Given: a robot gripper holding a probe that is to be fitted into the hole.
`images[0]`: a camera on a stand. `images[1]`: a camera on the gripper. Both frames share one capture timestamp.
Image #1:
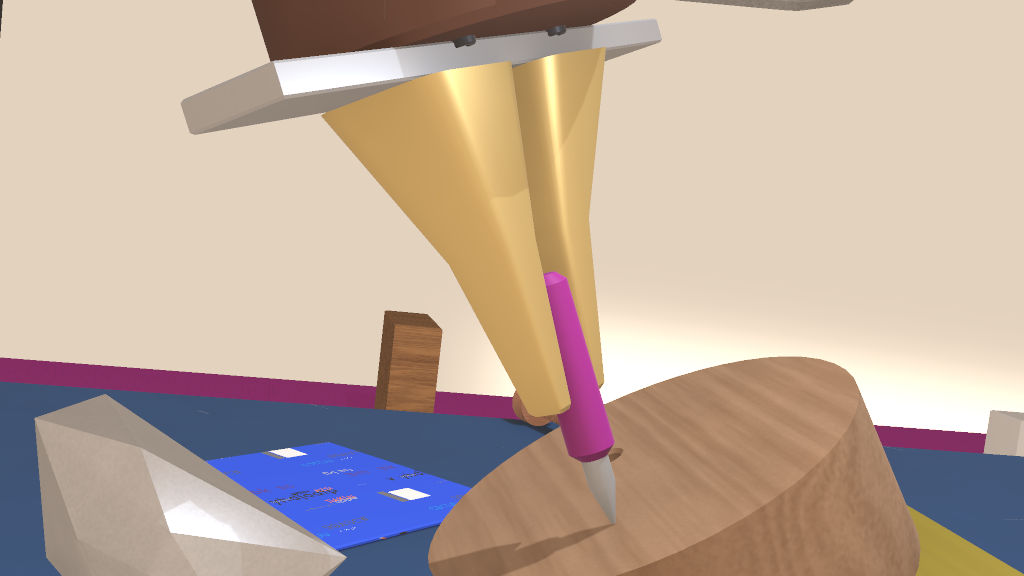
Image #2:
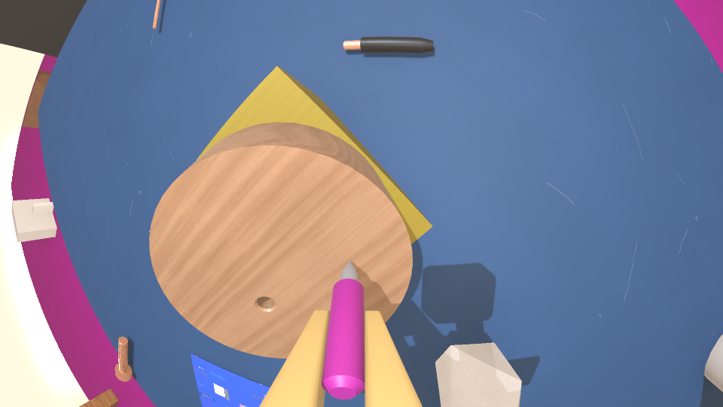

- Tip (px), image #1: (613, 523)
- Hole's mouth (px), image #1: (605, 457)
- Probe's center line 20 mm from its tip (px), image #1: (587, 433)
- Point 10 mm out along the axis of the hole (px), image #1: (589, 421)
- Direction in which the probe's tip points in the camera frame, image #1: [0.28, 0.95, 0.09]
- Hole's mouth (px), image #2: (265, 304)
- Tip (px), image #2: (350, 261)
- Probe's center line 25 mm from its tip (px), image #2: (347, 308)
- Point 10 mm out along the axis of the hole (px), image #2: (263, 322)
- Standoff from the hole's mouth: 0.2 mm
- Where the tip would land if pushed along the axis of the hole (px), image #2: (350, 261)
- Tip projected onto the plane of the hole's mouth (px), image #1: (613, 524)
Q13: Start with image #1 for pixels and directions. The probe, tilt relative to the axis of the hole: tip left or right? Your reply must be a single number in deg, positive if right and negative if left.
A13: -8
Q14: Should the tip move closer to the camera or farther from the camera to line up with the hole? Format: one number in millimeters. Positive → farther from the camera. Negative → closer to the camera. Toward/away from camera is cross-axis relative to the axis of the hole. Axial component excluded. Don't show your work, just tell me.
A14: 40.4
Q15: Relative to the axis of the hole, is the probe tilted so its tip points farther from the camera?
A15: No
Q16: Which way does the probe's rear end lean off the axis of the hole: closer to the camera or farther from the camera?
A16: Farther
